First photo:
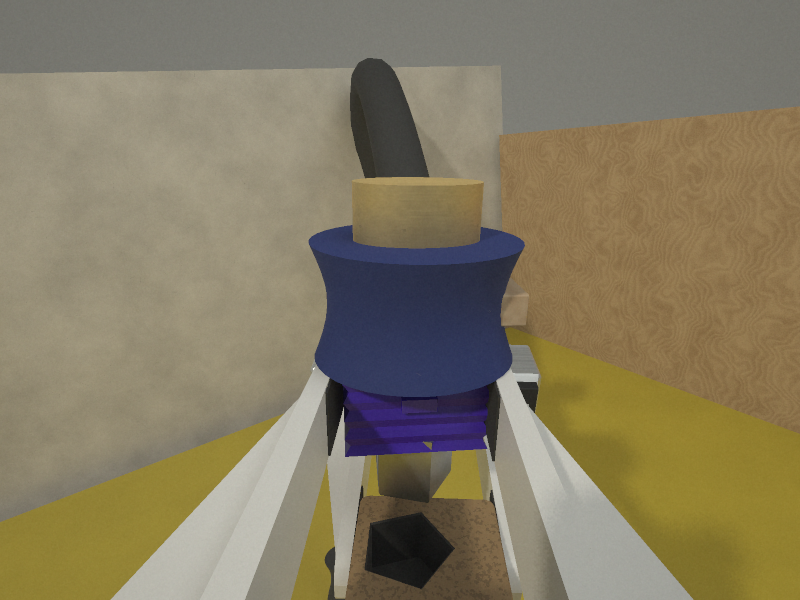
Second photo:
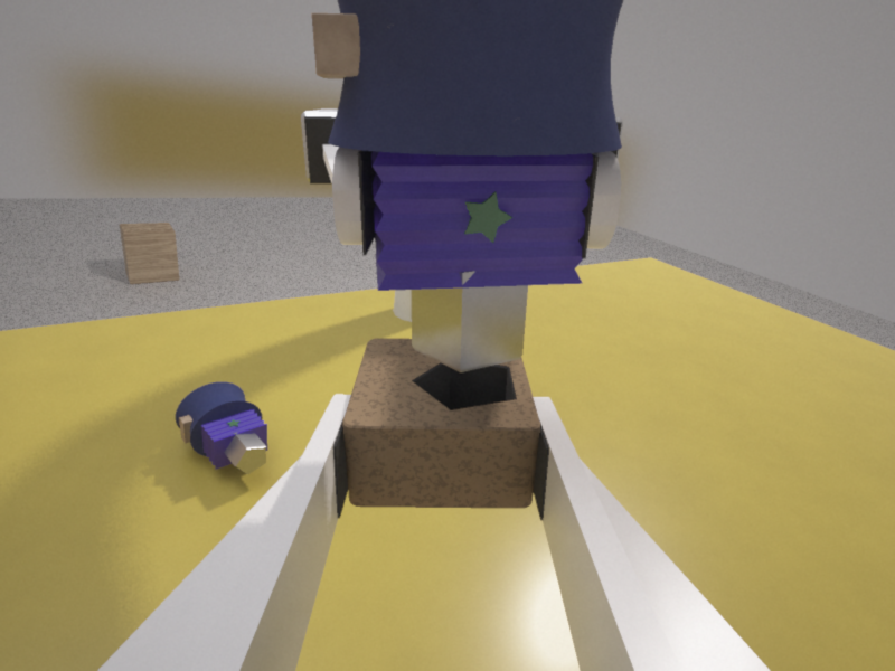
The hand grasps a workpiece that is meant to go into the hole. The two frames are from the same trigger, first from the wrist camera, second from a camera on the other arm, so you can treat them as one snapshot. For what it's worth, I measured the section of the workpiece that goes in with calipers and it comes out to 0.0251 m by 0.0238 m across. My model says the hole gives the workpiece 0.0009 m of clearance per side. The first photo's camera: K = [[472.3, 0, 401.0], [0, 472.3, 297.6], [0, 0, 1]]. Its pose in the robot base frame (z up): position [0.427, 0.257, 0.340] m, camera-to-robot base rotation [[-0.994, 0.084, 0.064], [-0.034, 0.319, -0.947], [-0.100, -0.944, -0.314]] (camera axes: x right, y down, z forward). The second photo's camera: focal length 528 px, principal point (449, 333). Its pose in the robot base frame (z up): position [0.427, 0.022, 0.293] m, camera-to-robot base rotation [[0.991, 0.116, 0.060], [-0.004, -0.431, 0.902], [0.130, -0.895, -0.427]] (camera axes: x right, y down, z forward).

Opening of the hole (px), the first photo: (406, 546)
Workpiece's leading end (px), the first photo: (410, 476)
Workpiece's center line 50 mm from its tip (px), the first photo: (414, 334)
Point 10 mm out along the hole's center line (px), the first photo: (407, 521)
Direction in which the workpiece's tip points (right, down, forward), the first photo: [-0.02, 0.94, 0.34]
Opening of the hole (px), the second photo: (467, 381)
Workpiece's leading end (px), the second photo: (468, 347)
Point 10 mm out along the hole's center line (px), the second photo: (468, 347)
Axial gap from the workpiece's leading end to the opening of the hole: 16.2 mm
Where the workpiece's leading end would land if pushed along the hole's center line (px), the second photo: (466, 406)
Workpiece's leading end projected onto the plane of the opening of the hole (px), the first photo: (409, 515)

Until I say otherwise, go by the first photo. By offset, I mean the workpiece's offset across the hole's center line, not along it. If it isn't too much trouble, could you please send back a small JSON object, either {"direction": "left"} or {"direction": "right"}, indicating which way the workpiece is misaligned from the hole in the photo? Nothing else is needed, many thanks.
{"direction": "right"}

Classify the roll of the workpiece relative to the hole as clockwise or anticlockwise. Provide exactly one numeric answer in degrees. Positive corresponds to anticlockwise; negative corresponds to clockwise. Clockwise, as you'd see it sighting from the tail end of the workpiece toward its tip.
8

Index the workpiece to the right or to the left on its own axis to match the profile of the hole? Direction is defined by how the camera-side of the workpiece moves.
Left

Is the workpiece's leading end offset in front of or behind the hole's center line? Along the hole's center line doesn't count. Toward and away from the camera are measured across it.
Behind

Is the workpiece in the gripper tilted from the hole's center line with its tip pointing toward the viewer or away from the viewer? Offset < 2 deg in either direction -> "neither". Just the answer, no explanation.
neither

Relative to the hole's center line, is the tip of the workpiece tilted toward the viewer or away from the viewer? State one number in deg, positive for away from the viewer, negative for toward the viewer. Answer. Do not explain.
0
